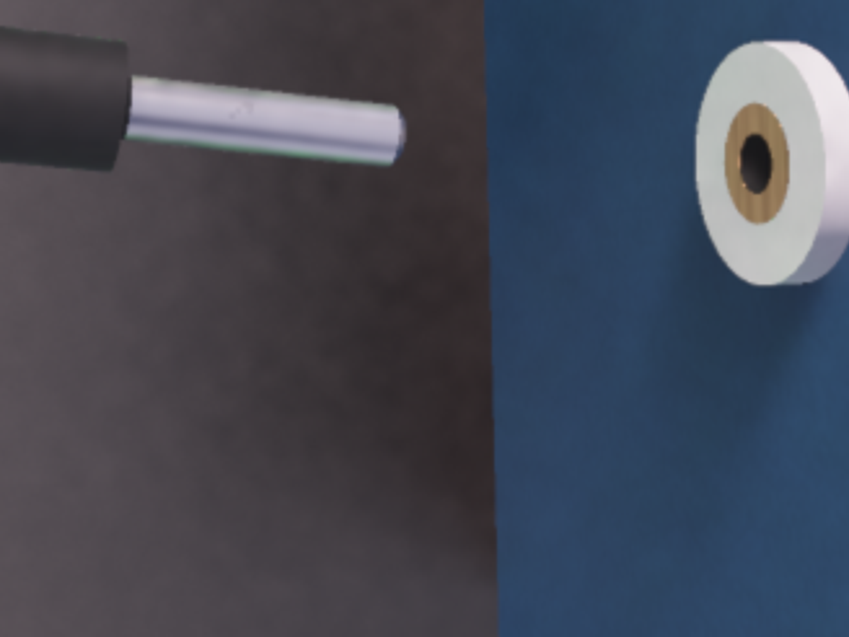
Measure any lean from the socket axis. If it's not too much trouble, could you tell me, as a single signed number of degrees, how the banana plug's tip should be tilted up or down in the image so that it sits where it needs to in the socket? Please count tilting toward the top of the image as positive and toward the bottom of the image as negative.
+7°
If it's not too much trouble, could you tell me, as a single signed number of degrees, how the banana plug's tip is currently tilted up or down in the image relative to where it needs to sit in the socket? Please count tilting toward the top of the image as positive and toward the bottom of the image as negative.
-7°
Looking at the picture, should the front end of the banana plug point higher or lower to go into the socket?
higher
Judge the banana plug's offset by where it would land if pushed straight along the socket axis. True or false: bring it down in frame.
True
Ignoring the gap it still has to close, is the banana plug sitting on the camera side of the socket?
Yes
